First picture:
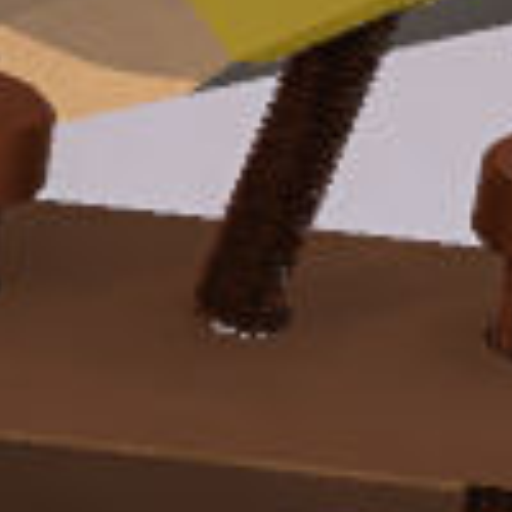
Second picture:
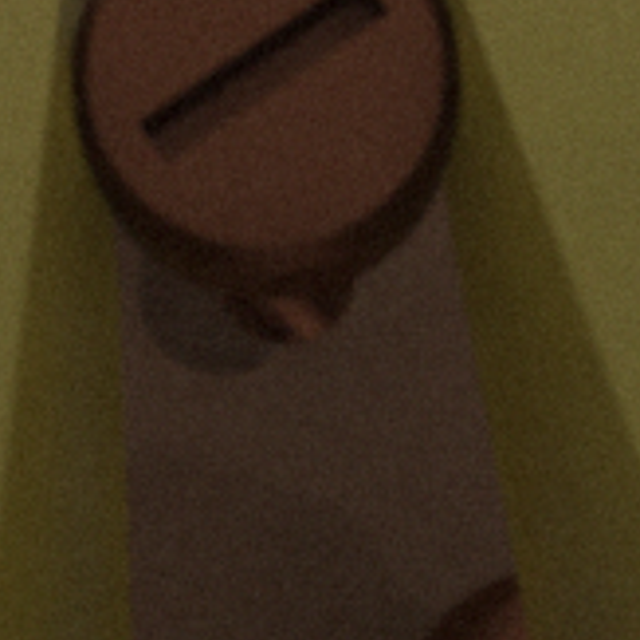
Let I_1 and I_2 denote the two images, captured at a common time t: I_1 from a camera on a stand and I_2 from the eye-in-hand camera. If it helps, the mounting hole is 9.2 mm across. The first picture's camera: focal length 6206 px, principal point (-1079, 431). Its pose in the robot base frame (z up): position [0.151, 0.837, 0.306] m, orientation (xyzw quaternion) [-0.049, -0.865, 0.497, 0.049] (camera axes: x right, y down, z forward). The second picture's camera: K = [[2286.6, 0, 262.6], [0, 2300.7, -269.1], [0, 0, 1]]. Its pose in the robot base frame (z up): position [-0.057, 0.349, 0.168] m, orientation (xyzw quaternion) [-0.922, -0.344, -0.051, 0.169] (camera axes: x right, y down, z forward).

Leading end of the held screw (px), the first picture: (227, 315)
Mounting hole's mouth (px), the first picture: (240, 309)
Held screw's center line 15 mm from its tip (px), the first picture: (289, 166)
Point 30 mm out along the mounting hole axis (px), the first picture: (289, 9)
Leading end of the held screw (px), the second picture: (285, 274)
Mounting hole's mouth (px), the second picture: (218, 288)
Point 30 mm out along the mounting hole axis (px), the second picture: (351, 254)
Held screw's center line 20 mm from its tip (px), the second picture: (277, 198)
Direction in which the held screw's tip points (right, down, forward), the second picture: [0.03, 0.40, 0.92]
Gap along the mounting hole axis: 1 mm
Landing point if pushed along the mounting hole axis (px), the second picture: (281, 275)
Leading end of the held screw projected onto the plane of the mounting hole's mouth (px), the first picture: (225, 325)
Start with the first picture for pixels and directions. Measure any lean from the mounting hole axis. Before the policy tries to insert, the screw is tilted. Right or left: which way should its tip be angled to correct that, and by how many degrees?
Right, 12.6 degrees
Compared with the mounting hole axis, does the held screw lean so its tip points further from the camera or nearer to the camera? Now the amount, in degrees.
8.7° nearer
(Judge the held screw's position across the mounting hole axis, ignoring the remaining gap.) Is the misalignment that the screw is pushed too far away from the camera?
No
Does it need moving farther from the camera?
Yes.
